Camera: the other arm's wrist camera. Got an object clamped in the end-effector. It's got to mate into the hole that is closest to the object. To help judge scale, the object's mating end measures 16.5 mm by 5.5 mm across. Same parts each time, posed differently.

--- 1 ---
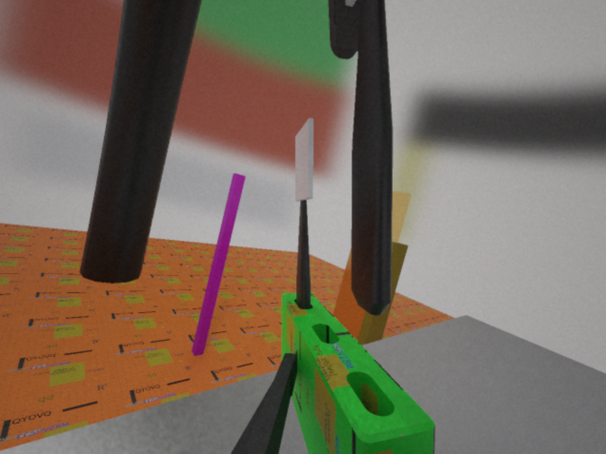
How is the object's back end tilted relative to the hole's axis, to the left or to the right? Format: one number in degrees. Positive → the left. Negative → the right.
0

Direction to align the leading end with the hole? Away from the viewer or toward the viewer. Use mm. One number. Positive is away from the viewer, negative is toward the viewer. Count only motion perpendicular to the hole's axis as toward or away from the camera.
+0.5

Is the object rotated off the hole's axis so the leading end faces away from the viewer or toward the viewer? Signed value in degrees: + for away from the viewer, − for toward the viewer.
0

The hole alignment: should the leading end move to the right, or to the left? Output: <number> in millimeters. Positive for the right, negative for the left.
0.0

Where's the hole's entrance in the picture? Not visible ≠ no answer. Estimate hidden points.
(368, 391)

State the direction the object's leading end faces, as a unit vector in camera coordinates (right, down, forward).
[0.00, 1.00, 0.03]

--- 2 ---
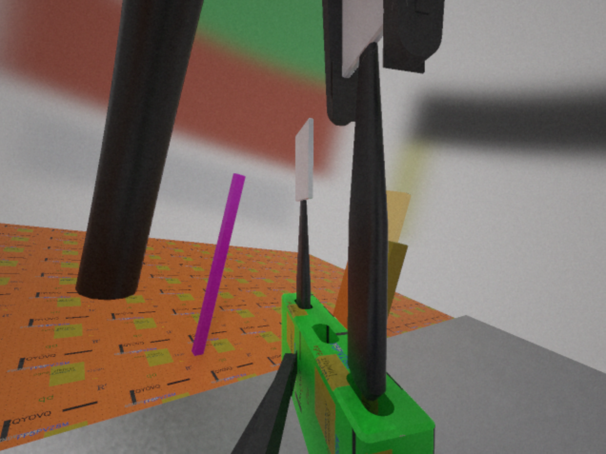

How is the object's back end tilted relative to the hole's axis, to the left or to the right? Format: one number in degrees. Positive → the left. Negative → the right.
0

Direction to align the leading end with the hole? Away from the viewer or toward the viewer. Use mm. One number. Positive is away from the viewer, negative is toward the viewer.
+0.5

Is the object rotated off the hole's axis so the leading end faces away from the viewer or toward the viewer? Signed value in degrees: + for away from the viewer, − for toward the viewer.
0

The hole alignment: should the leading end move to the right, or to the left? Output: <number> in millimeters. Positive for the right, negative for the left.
+0.9

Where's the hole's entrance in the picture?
(368, 391)

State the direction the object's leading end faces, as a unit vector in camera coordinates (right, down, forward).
[0.00, 1.00, 0.04]

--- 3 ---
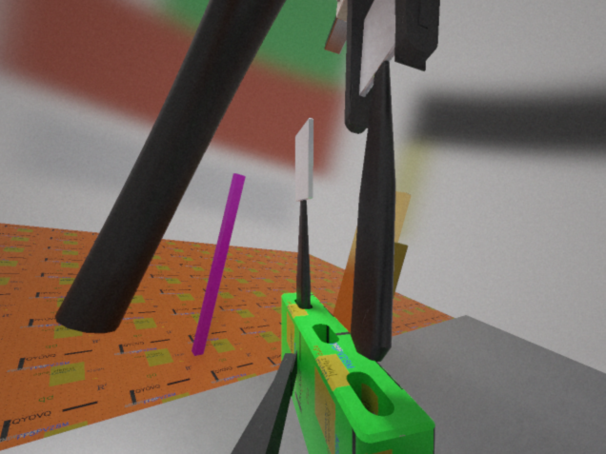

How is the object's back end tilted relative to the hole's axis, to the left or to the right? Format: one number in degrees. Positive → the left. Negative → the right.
-2

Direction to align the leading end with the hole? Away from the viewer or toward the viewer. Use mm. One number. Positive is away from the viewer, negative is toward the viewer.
+3.9

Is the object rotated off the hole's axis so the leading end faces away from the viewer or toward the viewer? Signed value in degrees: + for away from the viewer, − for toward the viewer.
-17

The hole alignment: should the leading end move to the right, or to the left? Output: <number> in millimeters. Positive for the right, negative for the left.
+0.1

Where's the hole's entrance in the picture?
(368, 391)

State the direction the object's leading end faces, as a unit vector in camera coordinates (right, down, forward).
[-0.11, 0.97, -0.23]

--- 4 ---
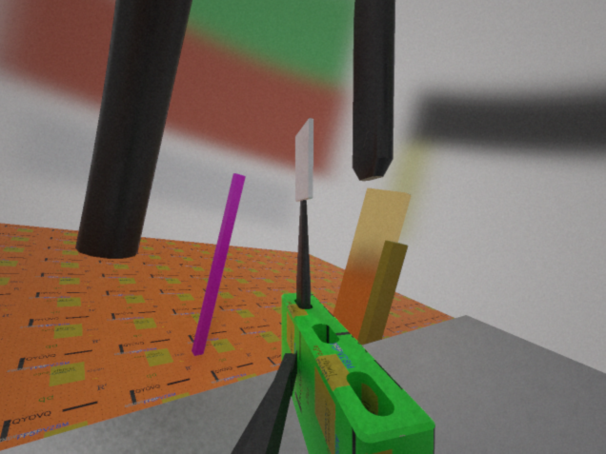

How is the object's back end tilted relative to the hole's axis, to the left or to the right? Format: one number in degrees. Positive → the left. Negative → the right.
0

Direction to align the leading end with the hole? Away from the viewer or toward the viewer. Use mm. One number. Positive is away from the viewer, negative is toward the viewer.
0.0

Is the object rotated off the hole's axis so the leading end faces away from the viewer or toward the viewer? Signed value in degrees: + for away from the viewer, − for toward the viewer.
0

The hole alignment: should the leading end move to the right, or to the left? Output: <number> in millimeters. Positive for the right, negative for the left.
0.0

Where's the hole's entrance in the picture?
(368, 391)

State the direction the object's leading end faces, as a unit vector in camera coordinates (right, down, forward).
[0.00, 1.00, 0.04]

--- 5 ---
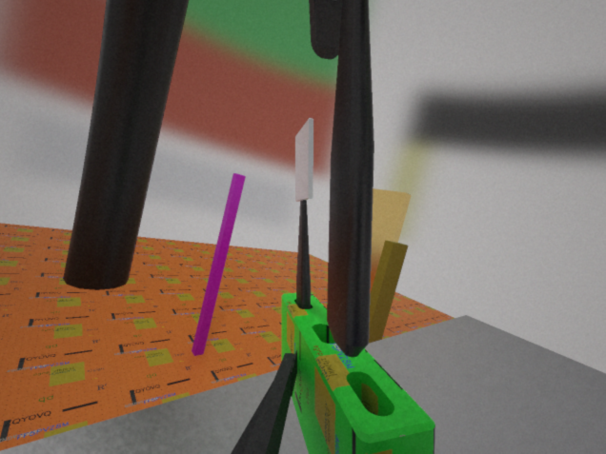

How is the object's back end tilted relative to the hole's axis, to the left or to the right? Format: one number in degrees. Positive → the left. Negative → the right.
-1

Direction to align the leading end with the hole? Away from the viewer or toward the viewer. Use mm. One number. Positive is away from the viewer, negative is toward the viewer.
+11.8

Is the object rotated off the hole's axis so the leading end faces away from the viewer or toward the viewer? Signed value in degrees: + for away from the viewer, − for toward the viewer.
-1

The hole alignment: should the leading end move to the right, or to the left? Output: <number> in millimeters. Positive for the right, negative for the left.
+5.9

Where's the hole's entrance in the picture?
(368, 391)

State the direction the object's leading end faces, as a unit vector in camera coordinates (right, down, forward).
[-0.02, 1.00, 0.03]

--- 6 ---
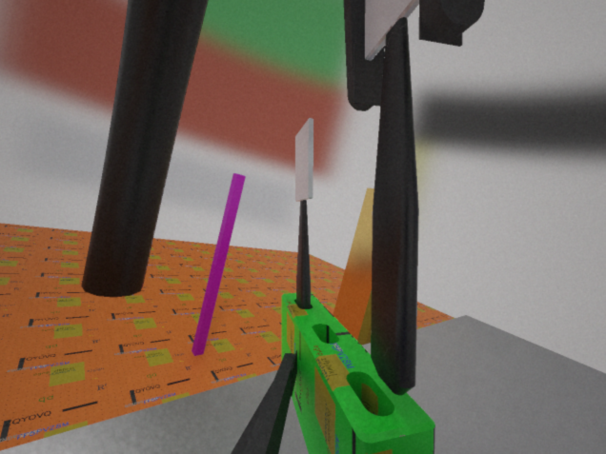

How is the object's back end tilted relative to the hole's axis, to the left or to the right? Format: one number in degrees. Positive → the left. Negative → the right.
0

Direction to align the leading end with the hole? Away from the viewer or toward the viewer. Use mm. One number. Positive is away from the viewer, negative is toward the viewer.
+2.0

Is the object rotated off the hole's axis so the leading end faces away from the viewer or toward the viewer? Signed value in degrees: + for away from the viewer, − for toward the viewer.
0

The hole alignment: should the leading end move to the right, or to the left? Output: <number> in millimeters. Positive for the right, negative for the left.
-6.0

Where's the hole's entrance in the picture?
(368, 391)

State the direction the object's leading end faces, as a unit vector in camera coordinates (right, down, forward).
[0.00, 1.00, 0.04]

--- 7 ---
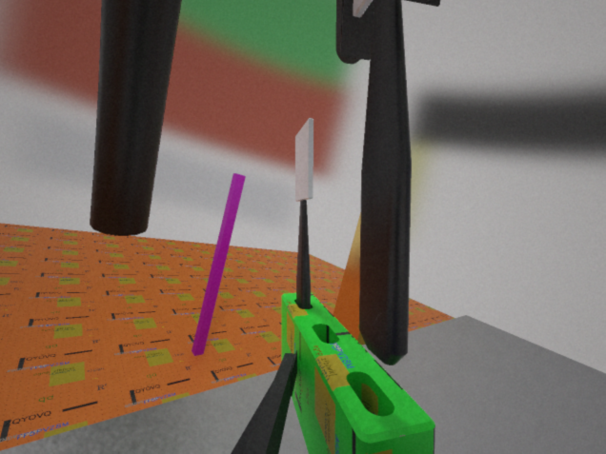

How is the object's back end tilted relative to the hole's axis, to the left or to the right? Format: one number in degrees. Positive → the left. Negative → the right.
0

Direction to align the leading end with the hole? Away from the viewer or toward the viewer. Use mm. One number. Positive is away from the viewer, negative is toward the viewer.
+7.8

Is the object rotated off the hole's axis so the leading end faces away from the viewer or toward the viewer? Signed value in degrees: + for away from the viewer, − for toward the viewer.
-1

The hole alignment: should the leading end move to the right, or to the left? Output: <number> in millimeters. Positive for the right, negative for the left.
-3.1

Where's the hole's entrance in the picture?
(368, 391)

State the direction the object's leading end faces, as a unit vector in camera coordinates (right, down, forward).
[-0.01, 1.00, 0.03]

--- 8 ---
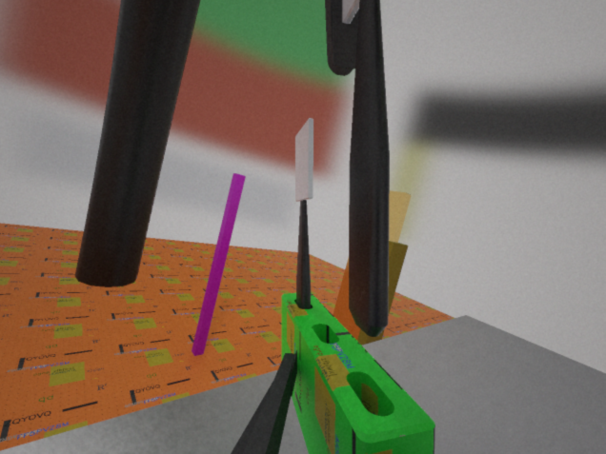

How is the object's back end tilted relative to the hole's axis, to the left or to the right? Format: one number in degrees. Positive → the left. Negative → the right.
0

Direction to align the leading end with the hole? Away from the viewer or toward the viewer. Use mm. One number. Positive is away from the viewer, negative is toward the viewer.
+0.4

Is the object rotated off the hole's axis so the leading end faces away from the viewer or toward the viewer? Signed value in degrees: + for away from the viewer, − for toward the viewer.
0

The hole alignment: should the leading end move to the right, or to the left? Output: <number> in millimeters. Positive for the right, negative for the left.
+0.7

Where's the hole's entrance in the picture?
(368, 391)

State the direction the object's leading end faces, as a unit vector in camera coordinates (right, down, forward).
[0.00, 1.00, 0.04]
